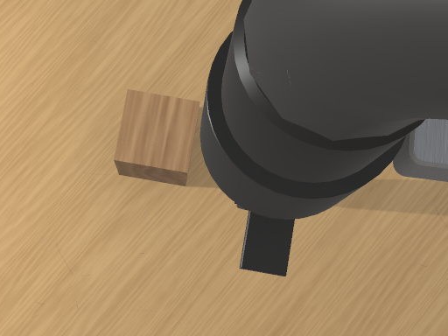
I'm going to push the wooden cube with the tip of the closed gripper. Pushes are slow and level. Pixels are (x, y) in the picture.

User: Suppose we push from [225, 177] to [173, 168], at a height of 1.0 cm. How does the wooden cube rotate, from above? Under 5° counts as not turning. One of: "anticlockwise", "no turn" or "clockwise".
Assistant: clockwise
